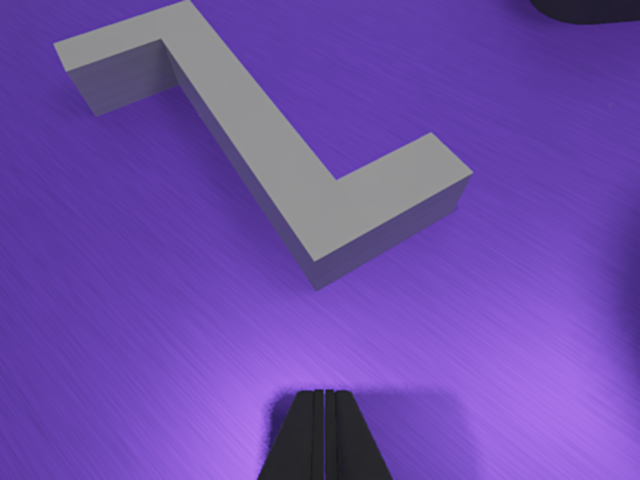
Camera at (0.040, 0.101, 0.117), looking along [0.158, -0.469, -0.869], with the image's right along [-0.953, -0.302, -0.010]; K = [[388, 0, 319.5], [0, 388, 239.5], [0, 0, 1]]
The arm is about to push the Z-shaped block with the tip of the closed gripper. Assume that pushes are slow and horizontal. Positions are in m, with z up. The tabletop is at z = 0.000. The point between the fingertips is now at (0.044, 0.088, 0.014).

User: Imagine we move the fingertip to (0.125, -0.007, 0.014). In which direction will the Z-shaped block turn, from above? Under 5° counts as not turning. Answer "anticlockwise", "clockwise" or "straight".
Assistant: straight
